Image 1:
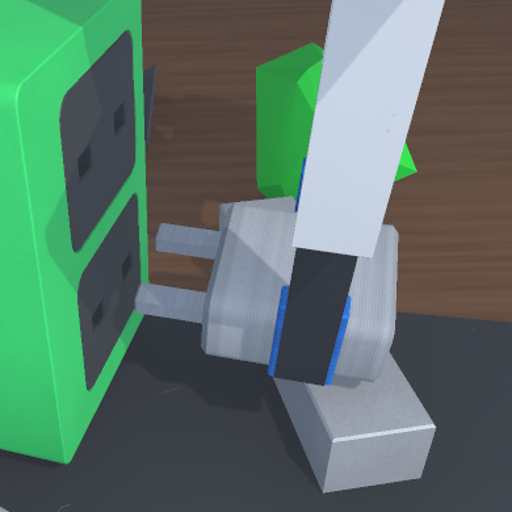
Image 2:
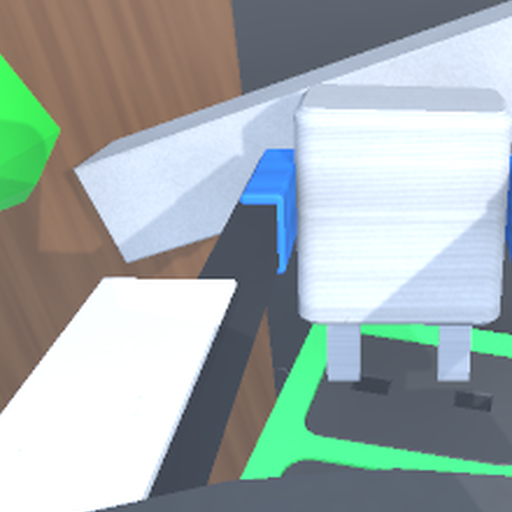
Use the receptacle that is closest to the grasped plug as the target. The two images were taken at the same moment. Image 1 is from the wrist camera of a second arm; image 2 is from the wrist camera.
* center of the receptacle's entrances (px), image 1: (113, 290)
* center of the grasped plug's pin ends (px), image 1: (147, 265)
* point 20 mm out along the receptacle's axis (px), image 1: (190, 303)
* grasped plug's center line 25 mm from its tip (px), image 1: (247, 281)
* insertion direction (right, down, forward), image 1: [-0.95, -0.17, 0.24]
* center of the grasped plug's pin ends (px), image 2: (398, 376)
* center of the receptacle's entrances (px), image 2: (421, 391)
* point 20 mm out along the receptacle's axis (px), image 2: (431, 312)
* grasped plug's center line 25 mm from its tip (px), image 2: (401, 265)
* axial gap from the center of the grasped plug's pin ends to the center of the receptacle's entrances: 7.6 mm
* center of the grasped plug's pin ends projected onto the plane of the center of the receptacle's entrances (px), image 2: (395, 406)
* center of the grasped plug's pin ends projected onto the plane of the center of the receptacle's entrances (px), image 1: (118, 261)
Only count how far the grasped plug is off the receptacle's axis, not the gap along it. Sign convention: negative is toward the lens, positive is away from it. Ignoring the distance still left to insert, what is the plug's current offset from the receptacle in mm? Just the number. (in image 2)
-5.3
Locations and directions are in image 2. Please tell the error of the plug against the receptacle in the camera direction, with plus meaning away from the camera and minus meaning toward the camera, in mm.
-5.3 mm
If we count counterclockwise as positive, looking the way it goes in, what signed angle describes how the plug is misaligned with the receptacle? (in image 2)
9°
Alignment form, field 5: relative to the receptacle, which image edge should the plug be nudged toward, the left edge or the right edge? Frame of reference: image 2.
Right edge
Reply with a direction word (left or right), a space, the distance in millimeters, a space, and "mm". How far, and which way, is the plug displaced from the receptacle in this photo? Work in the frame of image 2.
left 5.1 mm
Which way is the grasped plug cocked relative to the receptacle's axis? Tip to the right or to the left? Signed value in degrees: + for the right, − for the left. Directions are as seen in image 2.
4
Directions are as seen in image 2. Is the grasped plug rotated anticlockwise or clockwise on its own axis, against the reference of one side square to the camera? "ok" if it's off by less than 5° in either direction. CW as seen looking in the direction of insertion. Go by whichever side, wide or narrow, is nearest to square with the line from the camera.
ok
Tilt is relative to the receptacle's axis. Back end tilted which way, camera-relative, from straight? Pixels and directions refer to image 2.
Away from the camera.
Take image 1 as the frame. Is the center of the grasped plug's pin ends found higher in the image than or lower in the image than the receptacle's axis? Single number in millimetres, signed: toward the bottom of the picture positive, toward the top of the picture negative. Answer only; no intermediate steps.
-7.4
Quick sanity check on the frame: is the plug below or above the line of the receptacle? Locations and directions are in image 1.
Above
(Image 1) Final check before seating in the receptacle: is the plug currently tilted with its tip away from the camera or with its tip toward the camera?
It is tilted with its tip 5° toward the camera.
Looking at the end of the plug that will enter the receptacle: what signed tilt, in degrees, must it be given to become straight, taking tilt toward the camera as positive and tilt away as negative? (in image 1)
-5°
